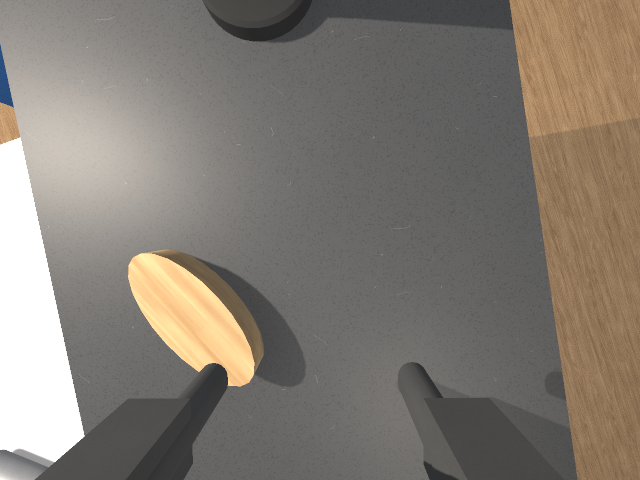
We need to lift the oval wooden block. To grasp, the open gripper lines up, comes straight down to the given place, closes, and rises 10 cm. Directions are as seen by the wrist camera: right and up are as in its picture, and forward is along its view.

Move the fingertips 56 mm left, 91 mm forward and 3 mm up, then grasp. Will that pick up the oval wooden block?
No.

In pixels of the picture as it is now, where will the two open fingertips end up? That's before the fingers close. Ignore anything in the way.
(190, 325) and (297, 324)
